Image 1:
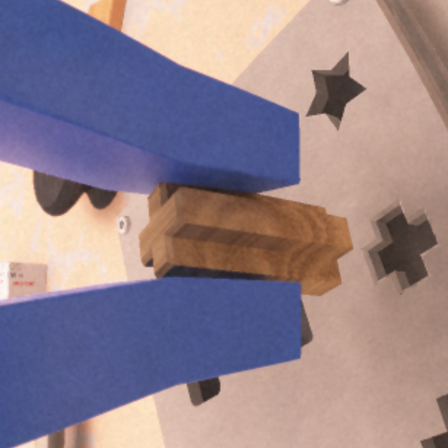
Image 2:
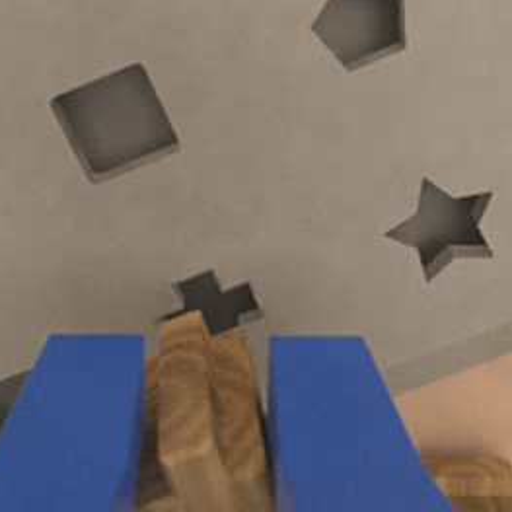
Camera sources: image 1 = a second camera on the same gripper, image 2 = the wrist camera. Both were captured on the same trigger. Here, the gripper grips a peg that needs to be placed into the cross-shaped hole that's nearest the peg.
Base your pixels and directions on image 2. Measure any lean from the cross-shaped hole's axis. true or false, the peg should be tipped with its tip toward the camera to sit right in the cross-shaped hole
true

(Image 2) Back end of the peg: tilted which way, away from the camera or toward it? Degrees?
Toward the camera, 7°

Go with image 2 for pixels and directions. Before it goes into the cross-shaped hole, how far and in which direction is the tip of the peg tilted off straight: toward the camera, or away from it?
7° away from the camera

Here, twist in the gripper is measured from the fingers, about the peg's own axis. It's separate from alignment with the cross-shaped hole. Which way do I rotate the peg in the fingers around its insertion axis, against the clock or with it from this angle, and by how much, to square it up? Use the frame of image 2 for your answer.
With the clock, 20°

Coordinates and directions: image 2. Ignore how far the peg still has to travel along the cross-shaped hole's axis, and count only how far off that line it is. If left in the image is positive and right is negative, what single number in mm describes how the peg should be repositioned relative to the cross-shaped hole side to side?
-2 mm

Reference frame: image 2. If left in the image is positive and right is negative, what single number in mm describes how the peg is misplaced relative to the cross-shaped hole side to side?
+2 mm

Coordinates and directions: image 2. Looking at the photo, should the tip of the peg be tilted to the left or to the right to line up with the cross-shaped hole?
To the right.

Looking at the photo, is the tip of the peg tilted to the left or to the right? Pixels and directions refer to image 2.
To the left.

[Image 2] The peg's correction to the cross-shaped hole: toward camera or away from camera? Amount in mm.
Away from camera, 3 mm.

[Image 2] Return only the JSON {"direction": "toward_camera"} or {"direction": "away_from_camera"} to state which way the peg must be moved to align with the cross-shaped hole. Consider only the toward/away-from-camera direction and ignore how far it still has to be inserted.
{"direction": "away_from_camera"}

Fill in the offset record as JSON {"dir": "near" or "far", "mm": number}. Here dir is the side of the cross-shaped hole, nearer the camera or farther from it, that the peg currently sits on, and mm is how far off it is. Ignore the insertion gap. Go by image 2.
{"dir": "near", "mm": 3}

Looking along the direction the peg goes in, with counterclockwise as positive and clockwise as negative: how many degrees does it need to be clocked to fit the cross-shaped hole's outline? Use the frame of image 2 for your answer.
4°

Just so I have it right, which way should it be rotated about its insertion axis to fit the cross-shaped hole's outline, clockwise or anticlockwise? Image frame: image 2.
Anticlockwise

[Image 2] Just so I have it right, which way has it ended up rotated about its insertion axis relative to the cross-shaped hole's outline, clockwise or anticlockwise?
Clockwise
